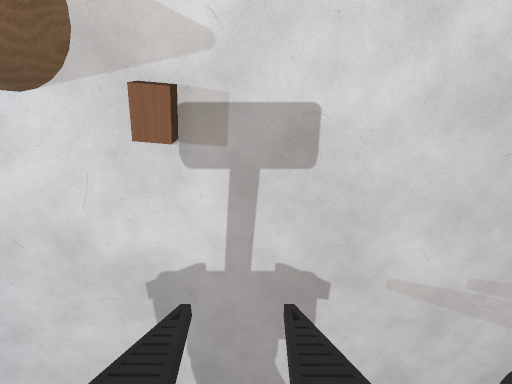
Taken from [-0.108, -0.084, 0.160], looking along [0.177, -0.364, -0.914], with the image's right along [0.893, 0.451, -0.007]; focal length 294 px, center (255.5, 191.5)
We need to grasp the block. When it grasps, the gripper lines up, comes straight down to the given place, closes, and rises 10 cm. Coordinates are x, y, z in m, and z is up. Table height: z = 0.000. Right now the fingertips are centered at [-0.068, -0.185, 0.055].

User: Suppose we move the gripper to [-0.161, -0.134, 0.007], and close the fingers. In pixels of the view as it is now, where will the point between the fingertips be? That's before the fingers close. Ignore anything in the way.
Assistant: [121, 107]

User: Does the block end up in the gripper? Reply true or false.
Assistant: false
